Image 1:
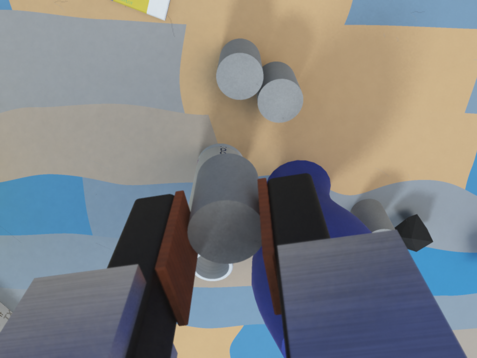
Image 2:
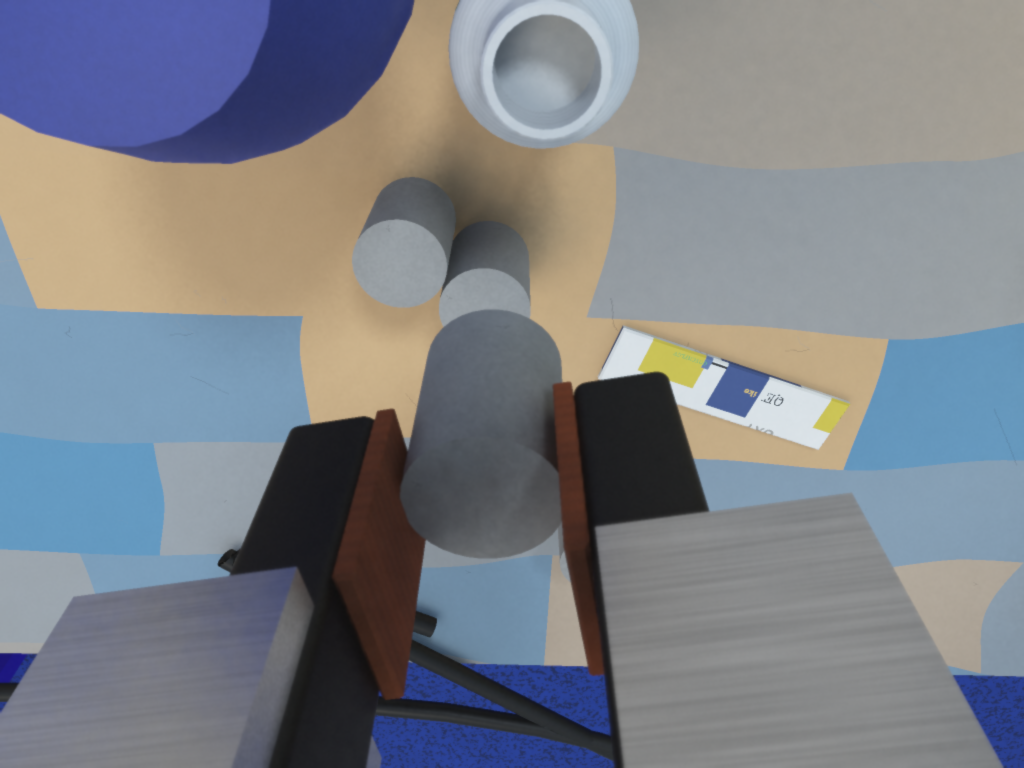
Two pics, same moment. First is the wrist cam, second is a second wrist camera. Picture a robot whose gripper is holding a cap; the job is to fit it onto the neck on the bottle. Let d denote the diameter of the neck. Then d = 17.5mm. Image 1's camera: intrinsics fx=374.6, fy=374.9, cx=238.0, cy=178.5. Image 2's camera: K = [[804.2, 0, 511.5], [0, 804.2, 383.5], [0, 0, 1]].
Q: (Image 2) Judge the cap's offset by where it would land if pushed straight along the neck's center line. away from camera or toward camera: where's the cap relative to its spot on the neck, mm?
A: away from camera, 42.7 mm
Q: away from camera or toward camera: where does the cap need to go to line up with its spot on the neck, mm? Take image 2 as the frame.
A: toward camera, 42.7 mm
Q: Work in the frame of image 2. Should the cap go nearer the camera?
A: Yes
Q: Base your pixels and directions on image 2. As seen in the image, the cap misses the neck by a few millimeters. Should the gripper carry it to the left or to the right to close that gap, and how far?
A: To the right, 7.5 mm
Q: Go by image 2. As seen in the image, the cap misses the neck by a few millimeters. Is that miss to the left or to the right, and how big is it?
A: To the left, 7.5 mm
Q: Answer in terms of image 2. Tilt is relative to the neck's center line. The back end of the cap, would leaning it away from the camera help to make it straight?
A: No
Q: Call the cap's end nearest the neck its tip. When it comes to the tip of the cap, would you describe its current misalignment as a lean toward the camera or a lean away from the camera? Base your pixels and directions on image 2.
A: Toward
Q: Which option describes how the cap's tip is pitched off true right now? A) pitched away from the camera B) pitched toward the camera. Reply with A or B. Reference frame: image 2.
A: B
